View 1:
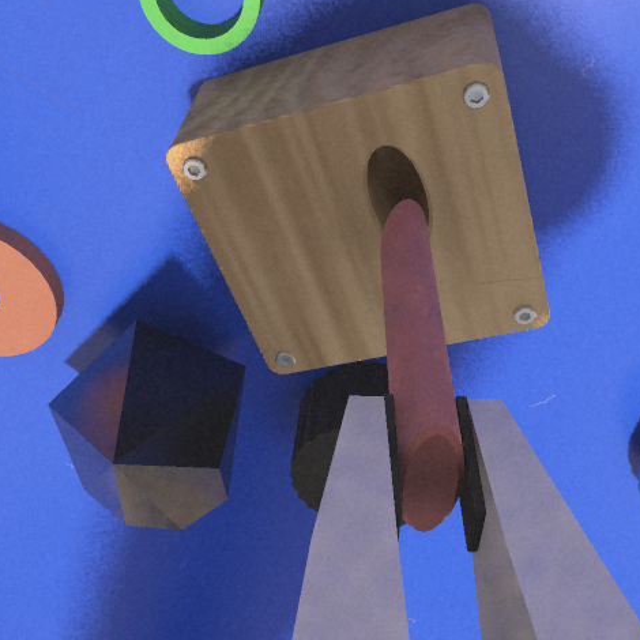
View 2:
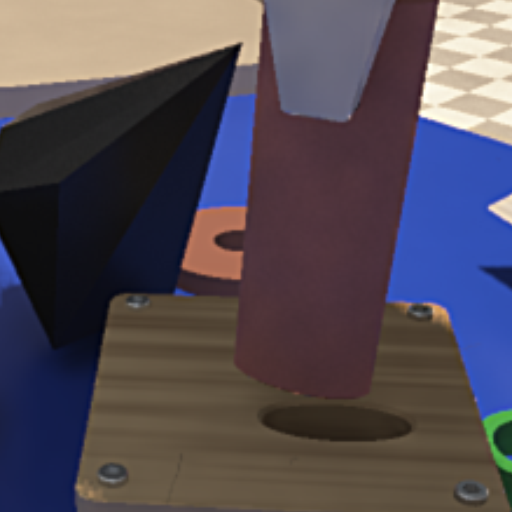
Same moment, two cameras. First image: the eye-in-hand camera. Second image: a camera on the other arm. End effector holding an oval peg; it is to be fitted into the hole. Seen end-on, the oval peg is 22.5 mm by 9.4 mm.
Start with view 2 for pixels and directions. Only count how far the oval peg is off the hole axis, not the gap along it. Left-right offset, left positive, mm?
6.6 mm

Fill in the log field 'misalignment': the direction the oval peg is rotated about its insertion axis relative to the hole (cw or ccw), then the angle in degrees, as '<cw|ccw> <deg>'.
cw 19

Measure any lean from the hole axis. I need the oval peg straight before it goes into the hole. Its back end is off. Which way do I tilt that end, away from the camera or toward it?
Away from the camera.
